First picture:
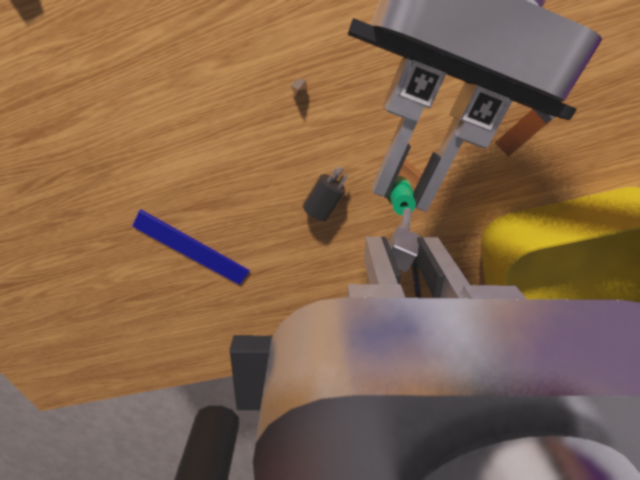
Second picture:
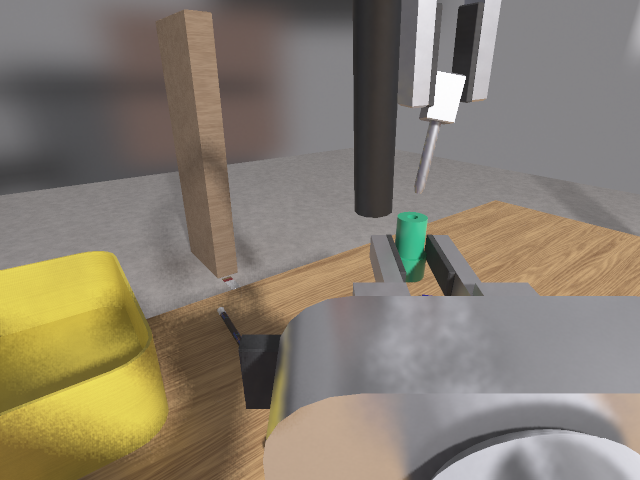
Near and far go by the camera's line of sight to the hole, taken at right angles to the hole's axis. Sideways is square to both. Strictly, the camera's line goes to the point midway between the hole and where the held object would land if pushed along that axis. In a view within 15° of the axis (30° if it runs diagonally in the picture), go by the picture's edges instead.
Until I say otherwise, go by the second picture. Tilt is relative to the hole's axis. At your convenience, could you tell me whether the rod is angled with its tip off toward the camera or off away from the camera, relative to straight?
Toward
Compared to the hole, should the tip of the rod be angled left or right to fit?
Right.
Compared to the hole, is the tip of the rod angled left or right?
Left.
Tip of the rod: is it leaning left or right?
Left.
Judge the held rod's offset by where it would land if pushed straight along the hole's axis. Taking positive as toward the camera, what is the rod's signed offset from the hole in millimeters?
+1.7 mm
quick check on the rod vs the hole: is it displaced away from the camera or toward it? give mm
toward the camera, 1.7 mm
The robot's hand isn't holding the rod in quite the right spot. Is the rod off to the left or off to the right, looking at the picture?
It's off to the right.
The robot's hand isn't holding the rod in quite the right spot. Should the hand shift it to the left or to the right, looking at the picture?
It should shift it to the left.
